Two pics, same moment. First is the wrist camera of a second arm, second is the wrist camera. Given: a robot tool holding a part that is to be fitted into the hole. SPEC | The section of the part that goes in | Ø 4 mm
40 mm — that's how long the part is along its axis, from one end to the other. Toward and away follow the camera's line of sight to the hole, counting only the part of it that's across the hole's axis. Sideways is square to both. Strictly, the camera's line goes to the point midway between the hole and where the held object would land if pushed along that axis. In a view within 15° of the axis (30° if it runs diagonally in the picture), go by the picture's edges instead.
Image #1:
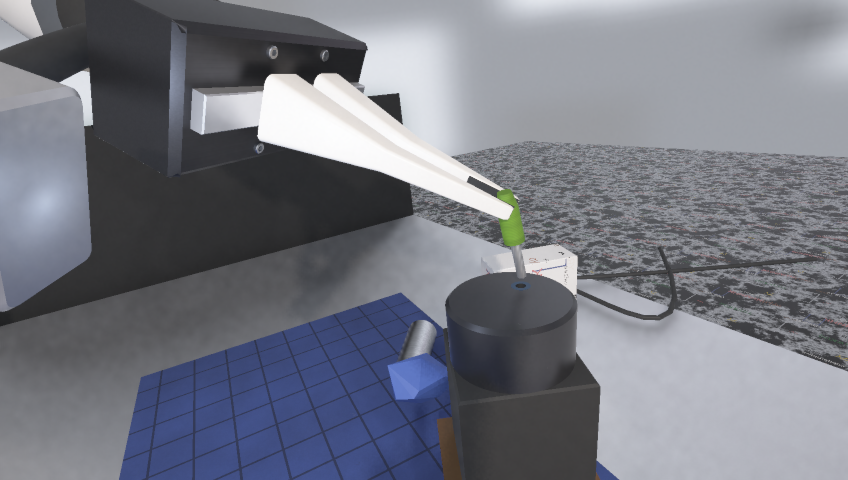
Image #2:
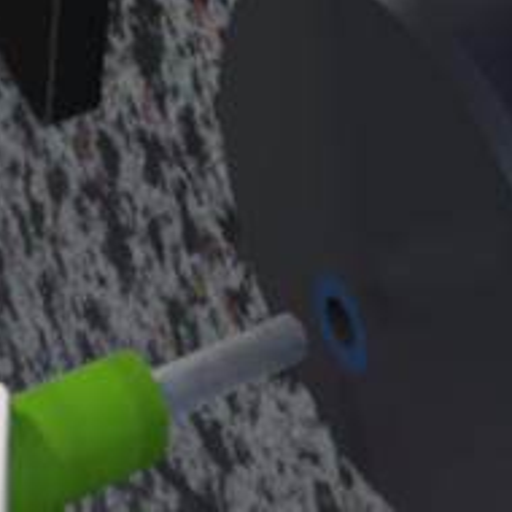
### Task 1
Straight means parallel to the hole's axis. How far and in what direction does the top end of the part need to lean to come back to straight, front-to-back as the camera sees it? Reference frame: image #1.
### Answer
8° away from the camera
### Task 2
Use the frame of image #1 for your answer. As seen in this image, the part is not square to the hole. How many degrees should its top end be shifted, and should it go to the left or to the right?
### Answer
9 degrees, to the right
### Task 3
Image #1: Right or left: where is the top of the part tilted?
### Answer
left
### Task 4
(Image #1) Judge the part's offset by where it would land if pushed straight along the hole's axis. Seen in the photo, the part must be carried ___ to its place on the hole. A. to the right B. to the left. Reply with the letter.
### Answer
B
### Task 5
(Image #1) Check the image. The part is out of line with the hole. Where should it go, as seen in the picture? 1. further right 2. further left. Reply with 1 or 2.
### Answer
2
